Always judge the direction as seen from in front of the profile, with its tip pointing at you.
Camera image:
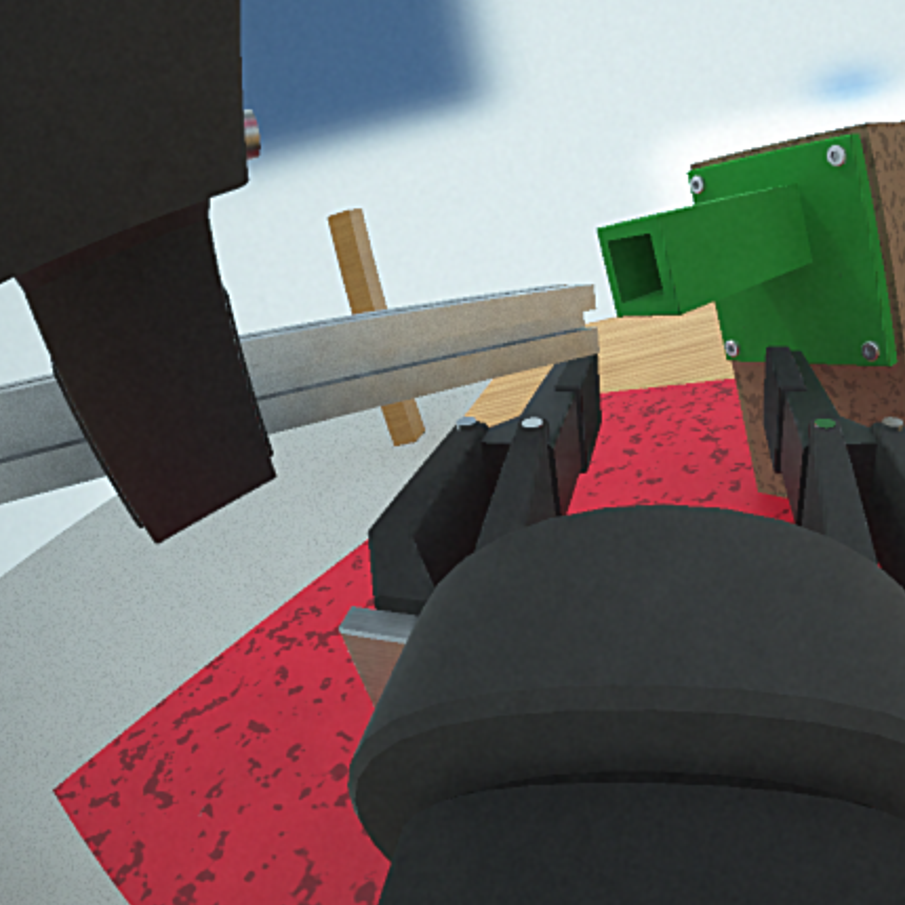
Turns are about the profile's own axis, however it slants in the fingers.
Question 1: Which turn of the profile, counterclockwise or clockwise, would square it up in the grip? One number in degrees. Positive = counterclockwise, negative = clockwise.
30
